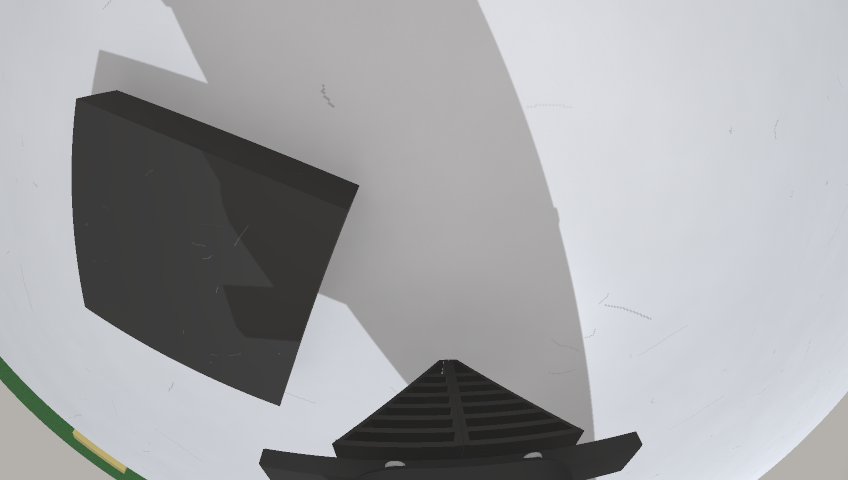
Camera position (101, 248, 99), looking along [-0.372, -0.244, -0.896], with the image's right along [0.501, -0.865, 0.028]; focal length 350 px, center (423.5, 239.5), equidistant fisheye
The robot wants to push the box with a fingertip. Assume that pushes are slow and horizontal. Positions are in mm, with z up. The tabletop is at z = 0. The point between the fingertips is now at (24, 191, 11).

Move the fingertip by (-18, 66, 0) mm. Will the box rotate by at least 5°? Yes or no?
Yes
